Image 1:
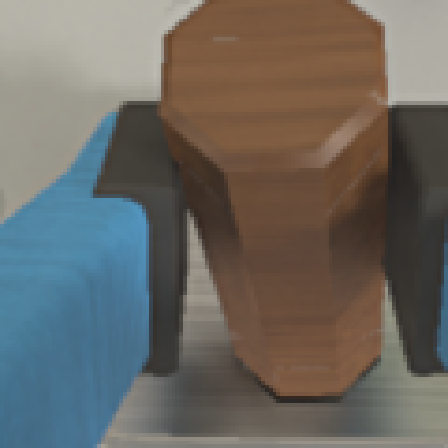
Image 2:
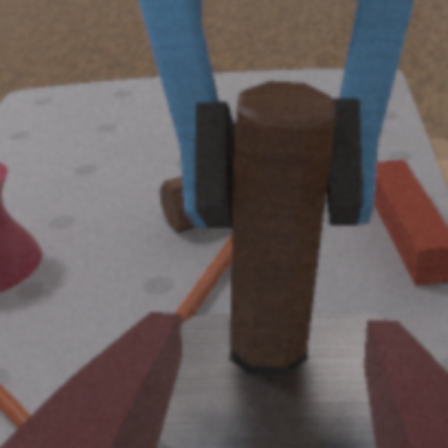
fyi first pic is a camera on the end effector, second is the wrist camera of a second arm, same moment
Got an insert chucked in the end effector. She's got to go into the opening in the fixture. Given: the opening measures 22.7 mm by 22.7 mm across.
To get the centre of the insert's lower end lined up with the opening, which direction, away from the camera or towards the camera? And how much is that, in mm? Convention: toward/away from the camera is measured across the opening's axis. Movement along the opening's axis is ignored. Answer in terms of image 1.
0 mm
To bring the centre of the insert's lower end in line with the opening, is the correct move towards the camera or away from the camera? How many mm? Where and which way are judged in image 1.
0 mm
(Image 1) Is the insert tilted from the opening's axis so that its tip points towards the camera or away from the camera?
towards
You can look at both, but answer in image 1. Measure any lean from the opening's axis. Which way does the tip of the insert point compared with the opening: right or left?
Right
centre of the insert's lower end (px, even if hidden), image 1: (309, 329)
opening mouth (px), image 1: (308, 331)
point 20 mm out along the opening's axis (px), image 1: (316, 296)
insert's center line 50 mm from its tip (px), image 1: (289, 185)
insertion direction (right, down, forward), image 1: [0.01, 0.46, 0.89]
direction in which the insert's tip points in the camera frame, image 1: [0.11, 0.53, 0.84]
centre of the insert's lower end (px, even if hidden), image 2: (268, 341)
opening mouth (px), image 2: (269, 349)
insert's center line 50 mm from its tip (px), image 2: (279, 195)
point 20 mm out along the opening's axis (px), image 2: (265, 292)
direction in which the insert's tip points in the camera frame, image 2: [-0.05, 0.71, 0.70]
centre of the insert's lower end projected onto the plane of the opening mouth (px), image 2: (269, 348)
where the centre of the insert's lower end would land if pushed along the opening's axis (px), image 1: (308, 333)
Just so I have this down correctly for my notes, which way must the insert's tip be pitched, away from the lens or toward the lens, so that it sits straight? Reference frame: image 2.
Toward
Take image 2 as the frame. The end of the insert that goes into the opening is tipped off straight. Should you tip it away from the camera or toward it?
toward
